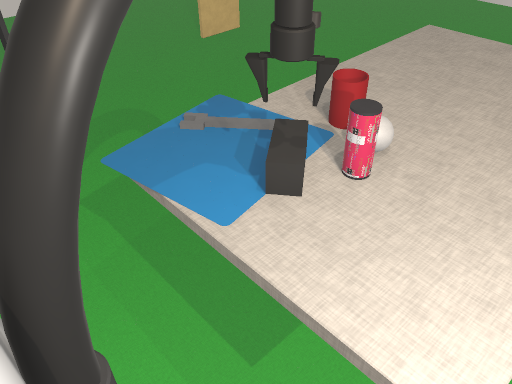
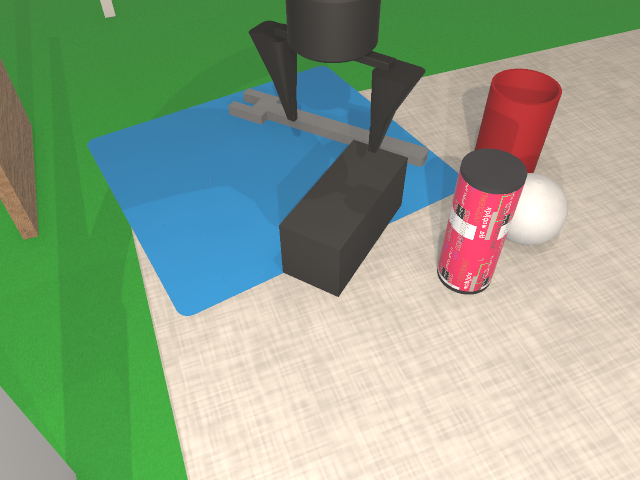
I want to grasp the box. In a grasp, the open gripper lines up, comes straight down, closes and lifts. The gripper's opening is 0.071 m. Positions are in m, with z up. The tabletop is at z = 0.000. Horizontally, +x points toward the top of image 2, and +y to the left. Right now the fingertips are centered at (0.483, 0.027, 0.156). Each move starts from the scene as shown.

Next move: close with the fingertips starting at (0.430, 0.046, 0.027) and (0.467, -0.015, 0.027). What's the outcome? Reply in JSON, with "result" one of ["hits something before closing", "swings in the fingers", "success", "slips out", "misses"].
{"result": "slips out"}

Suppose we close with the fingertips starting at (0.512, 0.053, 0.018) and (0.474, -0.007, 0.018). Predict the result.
It's held firmly, and lifts cleanly.

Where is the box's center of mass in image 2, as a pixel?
(346, 214)

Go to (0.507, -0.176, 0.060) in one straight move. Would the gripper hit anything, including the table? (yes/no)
yes

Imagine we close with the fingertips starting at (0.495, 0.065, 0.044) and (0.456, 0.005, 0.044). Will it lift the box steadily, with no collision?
Yes

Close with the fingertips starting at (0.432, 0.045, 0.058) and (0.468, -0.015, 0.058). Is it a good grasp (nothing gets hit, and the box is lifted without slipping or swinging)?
No.

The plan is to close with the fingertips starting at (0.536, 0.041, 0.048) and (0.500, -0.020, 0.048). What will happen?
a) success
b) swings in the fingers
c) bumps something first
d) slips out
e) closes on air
a

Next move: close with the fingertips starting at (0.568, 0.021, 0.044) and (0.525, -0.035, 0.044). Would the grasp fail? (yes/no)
no

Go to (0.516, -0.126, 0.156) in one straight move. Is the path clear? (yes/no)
yes

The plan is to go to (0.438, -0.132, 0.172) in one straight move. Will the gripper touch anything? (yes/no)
no

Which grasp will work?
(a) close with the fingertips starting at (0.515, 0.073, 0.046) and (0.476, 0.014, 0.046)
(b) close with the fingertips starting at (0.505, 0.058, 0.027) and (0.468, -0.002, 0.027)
(b)

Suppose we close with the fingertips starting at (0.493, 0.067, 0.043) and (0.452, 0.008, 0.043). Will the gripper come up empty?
No

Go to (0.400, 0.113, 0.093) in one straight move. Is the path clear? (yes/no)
yes
